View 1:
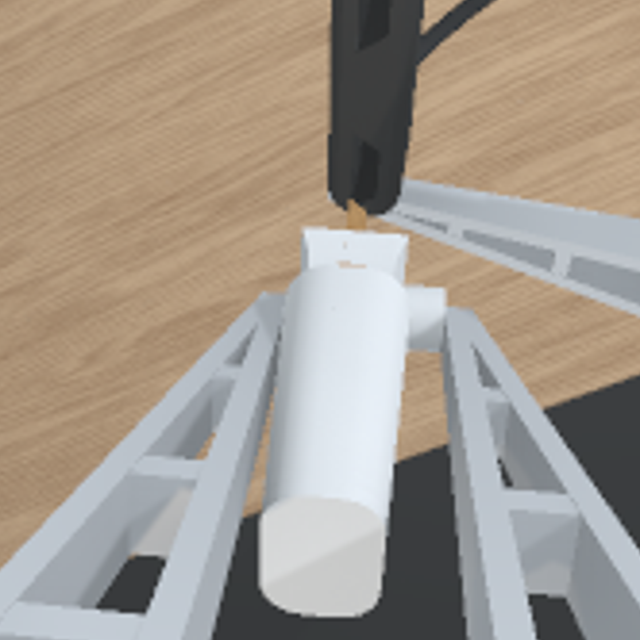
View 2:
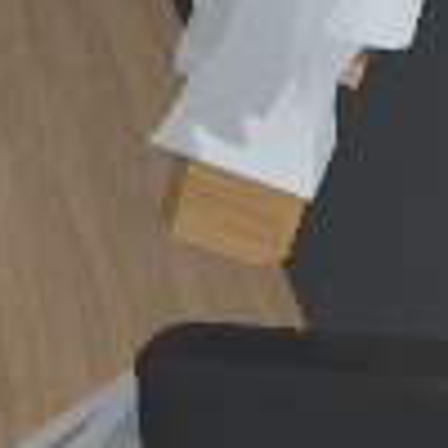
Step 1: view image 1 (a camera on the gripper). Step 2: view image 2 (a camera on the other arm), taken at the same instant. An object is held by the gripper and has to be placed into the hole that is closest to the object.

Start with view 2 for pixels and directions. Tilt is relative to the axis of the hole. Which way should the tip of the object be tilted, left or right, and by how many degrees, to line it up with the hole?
Right, 16 degrees

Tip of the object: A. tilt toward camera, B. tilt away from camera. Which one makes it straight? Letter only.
A

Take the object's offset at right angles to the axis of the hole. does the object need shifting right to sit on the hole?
yes

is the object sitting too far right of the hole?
no

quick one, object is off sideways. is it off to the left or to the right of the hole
to the left
